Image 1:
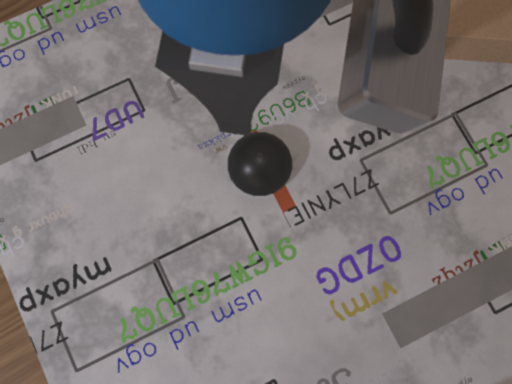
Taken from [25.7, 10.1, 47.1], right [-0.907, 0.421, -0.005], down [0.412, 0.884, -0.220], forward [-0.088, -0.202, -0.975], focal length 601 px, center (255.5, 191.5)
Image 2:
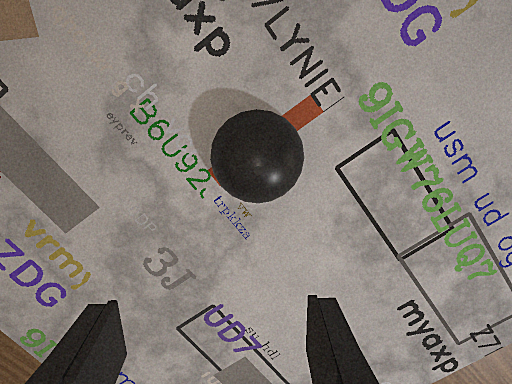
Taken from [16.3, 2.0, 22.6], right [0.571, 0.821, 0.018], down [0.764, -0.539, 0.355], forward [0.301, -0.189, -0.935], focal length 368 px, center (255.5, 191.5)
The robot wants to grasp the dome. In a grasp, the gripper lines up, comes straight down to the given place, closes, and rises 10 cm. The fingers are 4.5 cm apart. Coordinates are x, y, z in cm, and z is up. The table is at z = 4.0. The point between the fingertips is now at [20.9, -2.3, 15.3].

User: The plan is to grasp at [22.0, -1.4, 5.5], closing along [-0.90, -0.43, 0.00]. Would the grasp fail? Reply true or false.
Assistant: true
